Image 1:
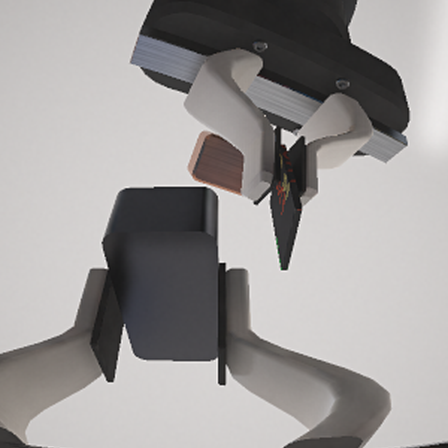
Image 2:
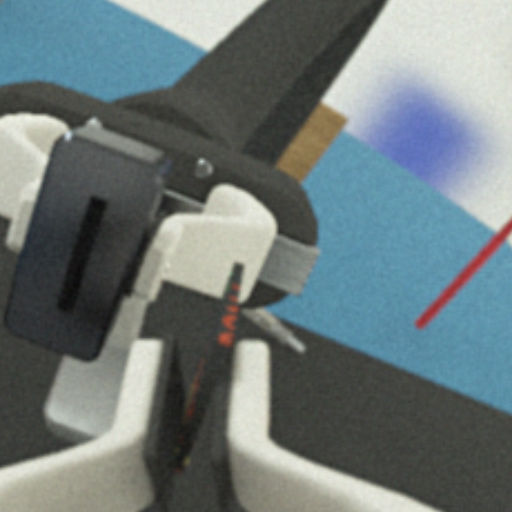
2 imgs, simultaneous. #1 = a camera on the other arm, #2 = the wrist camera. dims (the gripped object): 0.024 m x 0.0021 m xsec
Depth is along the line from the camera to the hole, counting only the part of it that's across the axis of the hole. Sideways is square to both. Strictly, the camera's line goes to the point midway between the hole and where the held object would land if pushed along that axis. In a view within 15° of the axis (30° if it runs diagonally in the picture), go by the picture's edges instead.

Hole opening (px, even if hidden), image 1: [178, 260]
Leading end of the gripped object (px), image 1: [291, 241]
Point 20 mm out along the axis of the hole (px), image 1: [184, 211]
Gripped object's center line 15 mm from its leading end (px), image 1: [284, 207]
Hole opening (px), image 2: [80, 256]
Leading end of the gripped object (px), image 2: [219, 318]
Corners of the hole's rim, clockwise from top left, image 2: [90, 194], [108, 201], [72, 314], [55, 308]
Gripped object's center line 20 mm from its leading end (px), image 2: [207, 370]
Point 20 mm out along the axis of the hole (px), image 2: [50, 291]
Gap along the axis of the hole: 9 mm
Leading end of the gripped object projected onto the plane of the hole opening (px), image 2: [221, 301]
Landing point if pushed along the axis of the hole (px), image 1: [295, 265]
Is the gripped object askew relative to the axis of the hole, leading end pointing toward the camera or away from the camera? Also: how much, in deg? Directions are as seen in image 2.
2.6 deg toward
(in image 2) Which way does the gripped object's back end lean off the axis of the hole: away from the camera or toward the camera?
Away
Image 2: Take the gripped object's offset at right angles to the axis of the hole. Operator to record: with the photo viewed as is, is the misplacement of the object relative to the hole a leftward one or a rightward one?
Rightward
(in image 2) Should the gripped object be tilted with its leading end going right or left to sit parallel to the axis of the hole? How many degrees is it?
1.5 deg left
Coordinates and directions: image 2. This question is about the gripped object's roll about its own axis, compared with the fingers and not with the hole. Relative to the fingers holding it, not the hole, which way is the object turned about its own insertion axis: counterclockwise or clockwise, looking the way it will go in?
Clockwise
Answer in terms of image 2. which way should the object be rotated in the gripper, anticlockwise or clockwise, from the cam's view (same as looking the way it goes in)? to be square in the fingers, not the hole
anticlockwise
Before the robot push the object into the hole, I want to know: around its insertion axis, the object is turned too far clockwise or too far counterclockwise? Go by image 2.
Too far counterclockwise
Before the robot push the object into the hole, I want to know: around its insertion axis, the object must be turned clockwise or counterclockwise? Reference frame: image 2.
Clockwise
